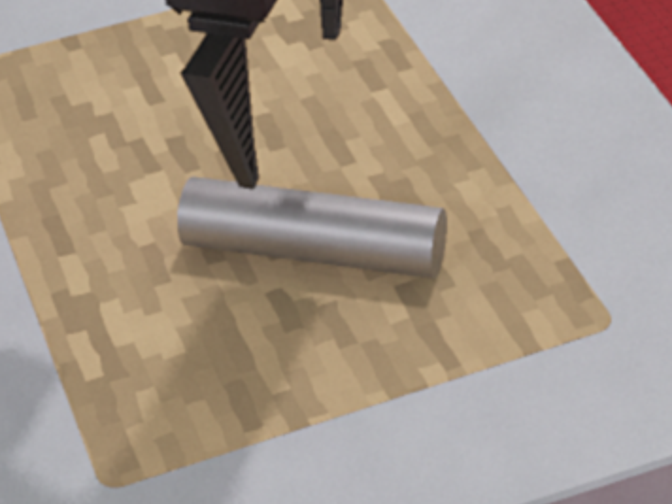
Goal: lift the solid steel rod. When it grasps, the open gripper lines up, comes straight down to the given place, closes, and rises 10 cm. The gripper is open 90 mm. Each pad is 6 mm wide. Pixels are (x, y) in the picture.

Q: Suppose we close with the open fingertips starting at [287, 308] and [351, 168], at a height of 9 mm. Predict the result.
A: It's held firmly, and lifts cleanly.
